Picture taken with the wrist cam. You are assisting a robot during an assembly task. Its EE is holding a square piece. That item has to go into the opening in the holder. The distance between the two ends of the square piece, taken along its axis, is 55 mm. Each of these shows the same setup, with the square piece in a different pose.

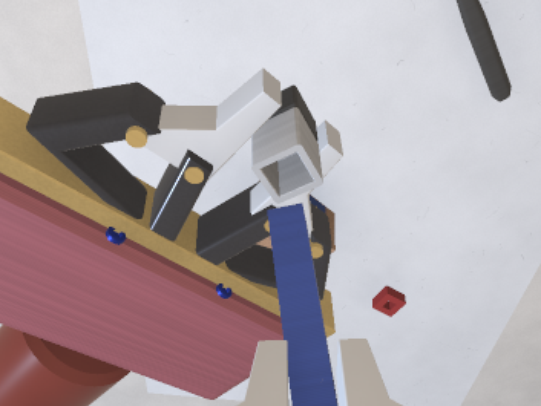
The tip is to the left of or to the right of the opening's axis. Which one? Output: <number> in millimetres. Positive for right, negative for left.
-0.7

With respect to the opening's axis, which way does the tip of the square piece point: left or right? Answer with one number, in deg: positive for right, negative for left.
-4

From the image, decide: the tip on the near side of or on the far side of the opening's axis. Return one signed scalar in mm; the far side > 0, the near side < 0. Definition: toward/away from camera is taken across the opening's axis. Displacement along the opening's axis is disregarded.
5.0

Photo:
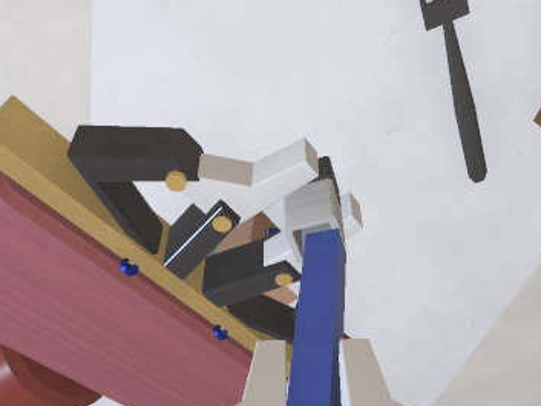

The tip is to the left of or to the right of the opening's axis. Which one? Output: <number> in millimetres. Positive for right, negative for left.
2.4

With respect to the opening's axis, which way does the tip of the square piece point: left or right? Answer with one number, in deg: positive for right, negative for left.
6

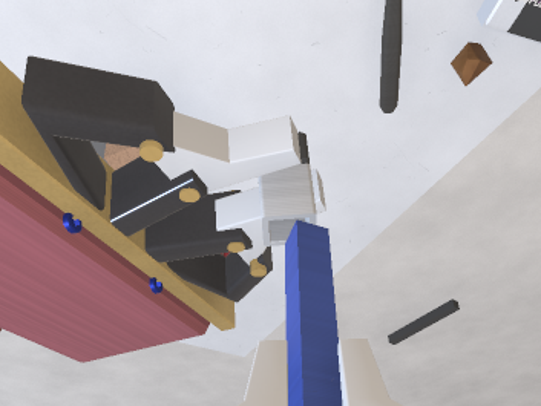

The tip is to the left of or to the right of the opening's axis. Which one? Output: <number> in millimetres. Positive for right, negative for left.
3.7

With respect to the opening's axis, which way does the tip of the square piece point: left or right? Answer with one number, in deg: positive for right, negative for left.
3

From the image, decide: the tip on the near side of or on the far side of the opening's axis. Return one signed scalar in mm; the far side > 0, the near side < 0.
0.4

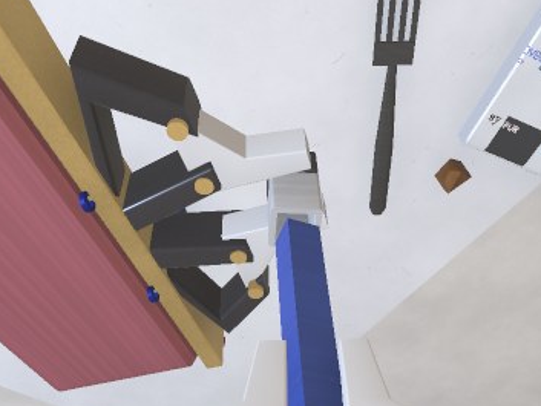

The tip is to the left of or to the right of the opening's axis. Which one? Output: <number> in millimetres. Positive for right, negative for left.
0.3

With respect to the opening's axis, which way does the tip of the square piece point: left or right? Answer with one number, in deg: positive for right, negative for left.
-1

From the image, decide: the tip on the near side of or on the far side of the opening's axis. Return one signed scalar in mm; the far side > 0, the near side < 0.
-3.9

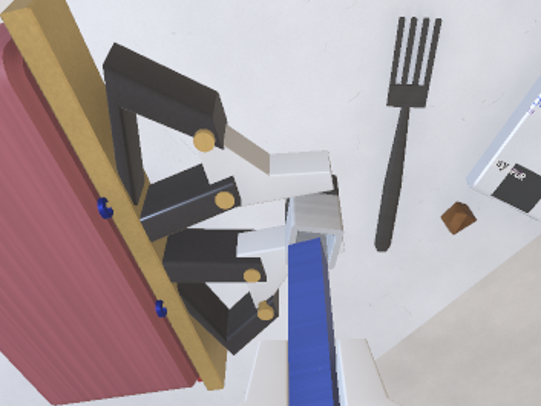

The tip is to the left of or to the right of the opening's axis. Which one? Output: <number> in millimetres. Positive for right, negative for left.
-1.4

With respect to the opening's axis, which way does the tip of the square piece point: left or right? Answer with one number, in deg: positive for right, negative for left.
0

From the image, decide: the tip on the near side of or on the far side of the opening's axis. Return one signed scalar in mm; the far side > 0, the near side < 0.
0.2

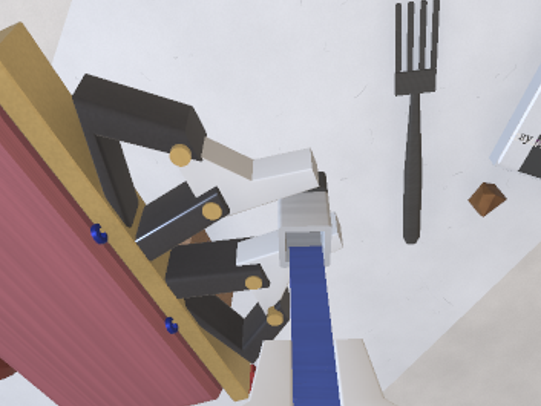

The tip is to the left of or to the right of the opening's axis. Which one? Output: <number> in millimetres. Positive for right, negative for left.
0.0

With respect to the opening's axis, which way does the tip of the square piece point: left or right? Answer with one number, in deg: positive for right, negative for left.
0

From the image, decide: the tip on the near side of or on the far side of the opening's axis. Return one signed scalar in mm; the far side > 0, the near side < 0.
3.0

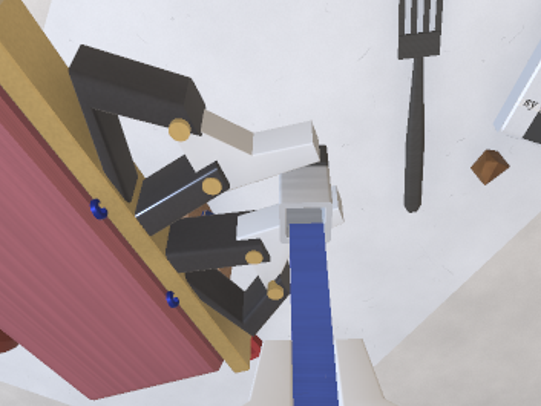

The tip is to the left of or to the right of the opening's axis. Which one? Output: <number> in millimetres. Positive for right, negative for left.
0.0

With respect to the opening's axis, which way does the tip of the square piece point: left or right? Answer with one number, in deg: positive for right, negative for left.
0

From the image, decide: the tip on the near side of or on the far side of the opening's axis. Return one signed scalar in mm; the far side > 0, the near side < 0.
0.0

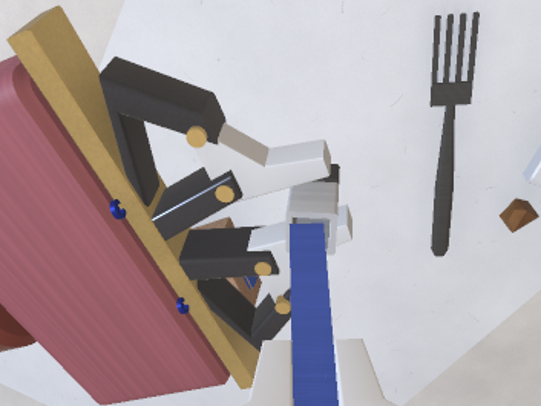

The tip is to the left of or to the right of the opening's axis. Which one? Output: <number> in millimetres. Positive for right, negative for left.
-1.1

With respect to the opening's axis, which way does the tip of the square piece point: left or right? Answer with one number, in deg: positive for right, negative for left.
-6

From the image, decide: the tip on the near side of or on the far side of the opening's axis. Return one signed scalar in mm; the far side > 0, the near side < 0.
-3.5
